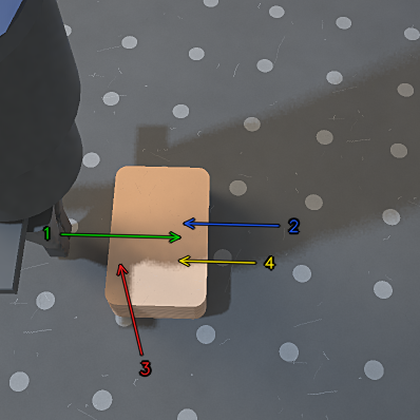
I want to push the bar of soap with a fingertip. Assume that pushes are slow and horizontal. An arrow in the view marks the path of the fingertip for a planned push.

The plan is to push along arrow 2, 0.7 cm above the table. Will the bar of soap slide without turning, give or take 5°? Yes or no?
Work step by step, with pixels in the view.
The push goes from (278, 225) to (185, 223).
In the view, it goes mostly left.
The center of mass is at (160, 241).
The push's line passes above the center of mass.
Pushing left, above the center of mass, turns it counterclockwise.
Answer: No
